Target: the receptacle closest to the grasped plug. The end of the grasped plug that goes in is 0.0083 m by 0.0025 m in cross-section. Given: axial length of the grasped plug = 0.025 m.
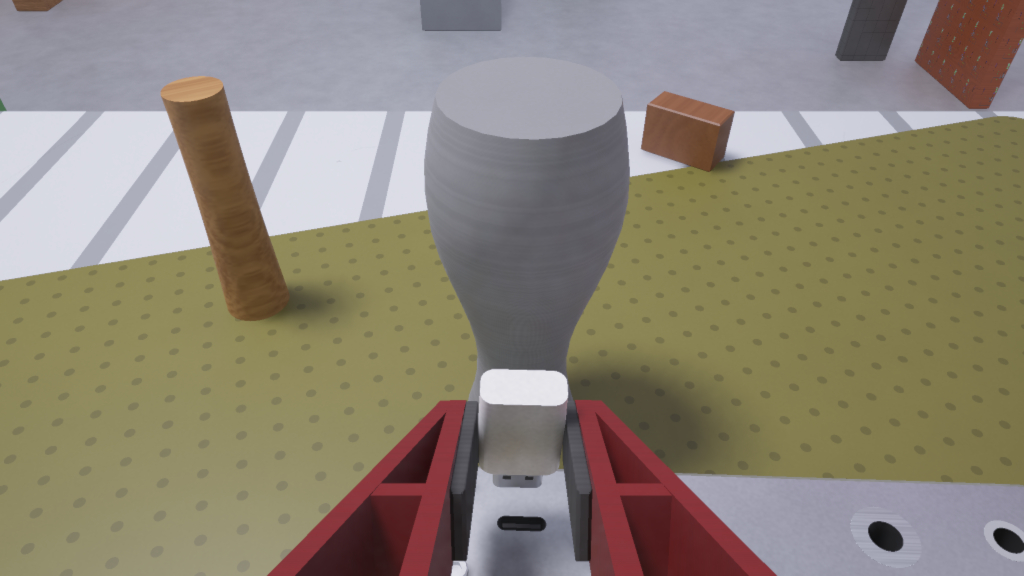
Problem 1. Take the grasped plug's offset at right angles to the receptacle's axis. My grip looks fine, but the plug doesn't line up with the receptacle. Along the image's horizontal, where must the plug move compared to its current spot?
To the right of it.
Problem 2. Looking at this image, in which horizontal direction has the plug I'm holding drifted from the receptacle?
To the left.
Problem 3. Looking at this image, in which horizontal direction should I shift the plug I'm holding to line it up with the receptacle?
To the right.
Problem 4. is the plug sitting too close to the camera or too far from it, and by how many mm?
too far from the camera, 2.2 mm
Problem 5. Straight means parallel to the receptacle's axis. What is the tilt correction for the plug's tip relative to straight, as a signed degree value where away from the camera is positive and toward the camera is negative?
-2.5°
